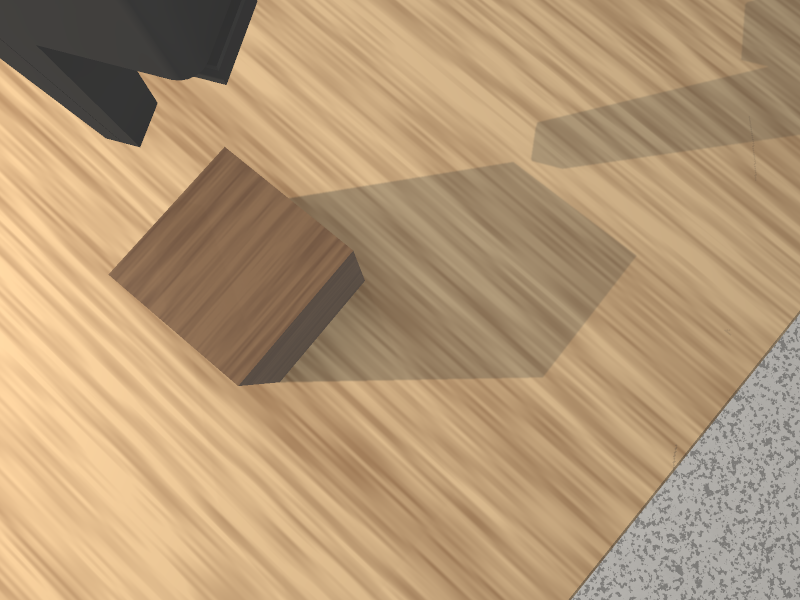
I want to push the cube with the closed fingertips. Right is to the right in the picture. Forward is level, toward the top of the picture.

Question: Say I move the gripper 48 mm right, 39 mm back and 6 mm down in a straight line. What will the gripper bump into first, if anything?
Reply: Nothing
